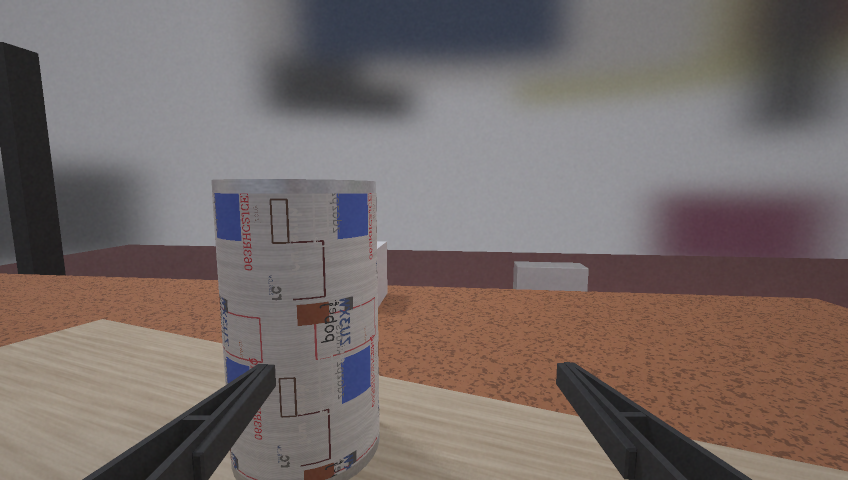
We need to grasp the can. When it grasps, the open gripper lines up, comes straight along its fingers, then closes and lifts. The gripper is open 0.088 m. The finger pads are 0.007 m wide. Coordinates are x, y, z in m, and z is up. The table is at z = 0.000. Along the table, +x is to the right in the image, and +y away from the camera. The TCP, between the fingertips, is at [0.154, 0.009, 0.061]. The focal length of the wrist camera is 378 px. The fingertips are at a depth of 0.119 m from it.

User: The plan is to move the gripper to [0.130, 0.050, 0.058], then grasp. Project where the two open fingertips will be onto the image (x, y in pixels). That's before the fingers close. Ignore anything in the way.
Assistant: [257, 334] and [466, 333]

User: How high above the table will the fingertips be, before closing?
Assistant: 0.058 m

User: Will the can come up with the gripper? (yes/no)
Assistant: no

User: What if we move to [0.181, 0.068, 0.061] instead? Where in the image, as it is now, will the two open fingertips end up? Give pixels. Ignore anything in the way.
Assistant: [382, 313] and [569, 313]

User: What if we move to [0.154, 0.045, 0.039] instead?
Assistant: [312, 383] and [523, 382]

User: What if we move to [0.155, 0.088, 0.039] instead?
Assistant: [338, 341] and [504, 340]

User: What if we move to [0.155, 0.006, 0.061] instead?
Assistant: [277, 378] and [563, 376]
